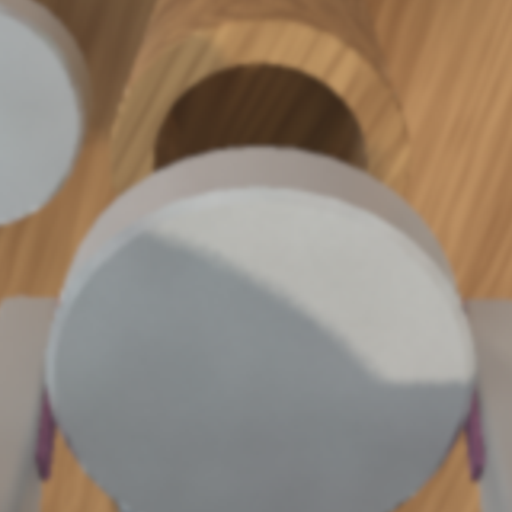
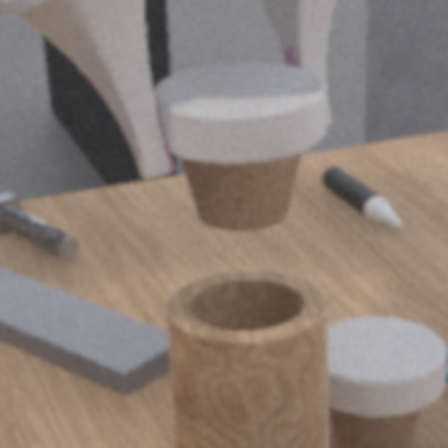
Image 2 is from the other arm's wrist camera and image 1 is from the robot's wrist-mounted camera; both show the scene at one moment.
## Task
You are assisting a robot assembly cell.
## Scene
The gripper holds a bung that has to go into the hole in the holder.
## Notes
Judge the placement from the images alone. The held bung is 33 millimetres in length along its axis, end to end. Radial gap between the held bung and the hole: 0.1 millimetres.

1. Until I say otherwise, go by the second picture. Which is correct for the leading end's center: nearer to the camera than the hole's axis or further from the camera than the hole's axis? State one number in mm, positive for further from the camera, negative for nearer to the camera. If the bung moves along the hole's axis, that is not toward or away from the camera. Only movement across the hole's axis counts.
-0.1
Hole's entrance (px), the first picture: (260, 165)
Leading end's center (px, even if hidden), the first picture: (260, 245)
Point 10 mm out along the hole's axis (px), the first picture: (260, 193)
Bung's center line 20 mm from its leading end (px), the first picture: (260, 326)
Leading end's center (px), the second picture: (243, 213)
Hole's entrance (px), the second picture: (246, 304)
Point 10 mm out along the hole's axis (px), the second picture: (245, 270)
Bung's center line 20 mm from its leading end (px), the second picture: (240, 138)
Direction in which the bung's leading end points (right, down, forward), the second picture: [0.05, 0.85, 0.52]
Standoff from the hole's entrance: 26.0 mm
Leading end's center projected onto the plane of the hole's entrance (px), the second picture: (246, 304)
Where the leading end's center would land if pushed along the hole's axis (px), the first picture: (261, 165)

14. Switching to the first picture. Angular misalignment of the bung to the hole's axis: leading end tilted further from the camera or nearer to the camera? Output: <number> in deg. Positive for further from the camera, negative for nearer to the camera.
0
